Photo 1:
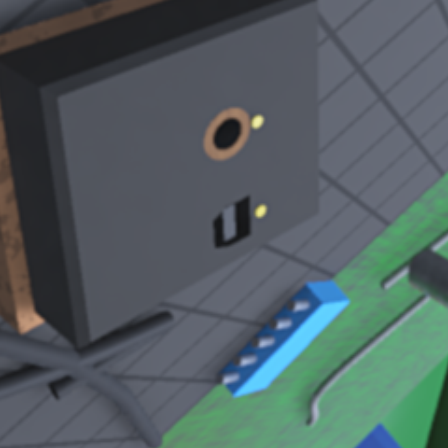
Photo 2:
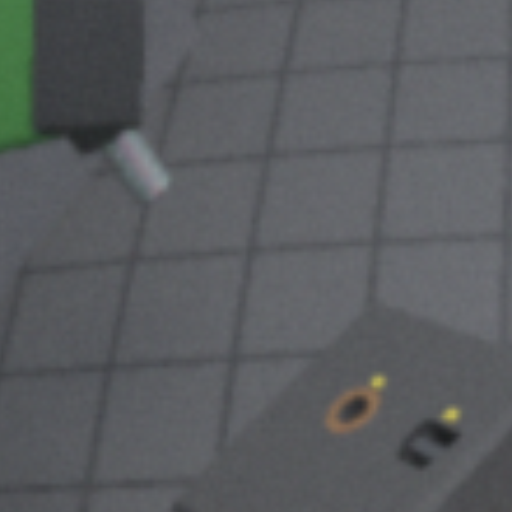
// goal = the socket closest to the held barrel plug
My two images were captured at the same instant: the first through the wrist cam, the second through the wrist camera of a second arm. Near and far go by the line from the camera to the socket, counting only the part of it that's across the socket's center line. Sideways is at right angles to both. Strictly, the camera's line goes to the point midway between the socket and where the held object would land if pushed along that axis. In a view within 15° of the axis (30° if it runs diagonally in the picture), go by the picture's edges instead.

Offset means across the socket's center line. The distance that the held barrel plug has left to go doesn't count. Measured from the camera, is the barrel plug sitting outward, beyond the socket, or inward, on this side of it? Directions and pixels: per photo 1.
Inward

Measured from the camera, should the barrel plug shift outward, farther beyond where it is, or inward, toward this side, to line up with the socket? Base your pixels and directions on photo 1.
Outward

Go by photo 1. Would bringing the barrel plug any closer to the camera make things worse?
Yes
